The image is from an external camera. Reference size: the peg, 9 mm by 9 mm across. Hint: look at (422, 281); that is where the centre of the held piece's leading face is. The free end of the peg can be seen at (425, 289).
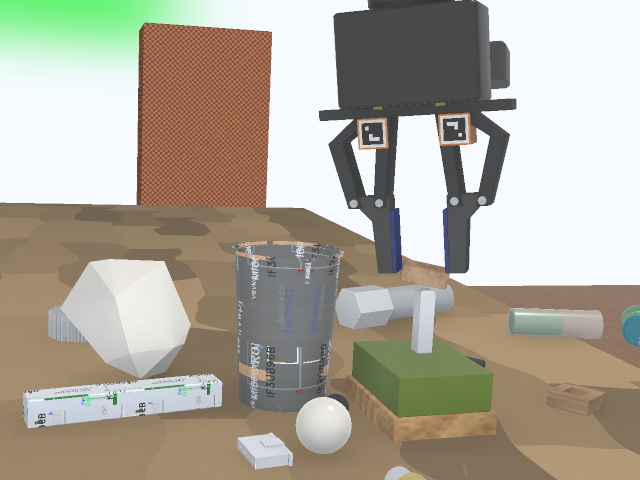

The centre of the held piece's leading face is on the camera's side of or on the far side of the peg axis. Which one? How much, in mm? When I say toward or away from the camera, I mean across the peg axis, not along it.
Can't tell exactly from this view: somewhere between 1 mm to the camera's side and 12 mm to the far side. A closer look or another angle would help.
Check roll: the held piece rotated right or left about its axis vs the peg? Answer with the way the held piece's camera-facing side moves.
Left
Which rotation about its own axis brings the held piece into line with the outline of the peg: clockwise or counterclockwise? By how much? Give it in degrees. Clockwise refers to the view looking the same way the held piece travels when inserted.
Counterclockwise, 22°
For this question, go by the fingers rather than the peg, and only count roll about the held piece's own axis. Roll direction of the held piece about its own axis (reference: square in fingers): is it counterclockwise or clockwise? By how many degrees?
Counterclockwise, 15°
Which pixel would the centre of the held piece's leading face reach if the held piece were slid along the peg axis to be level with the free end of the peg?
(422, 287)
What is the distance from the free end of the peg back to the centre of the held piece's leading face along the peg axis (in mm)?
4 mm
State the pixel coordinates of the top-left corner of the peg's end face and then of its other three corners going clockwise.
(417, 288), (428, 288), (432, 290), (422, 290)
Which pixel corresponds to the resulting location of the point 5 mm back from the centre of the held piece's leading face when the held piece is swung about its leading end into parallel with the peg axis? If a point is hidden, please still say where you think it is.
(423, 272)
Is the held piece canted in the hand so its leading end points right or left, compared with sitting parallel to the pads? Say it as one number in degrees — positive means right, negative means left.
-14
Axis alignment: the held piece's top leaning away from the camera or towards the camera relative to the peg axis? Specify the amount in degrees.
Away, 1°
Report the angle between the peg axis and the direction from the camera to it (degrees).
79°
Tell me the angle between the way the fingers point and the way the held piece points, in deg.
15°
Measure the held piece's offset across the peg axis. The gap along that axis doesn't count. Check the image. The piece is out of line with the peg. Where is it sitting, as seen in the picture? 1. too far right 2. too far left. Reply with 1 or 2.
2
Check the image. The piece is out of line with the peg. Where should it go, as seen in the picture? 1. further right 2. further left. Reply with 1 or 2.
1
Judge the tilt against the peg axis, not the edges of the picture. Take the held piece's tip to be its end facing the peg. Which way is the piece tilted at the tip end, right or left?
Left
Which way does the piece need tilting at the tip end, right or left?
Right
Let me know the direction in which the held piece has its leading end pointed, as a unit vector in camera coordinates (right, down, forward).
[-0.20, 0.97, 0.13]
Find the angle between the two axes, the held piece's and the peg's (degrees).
9°
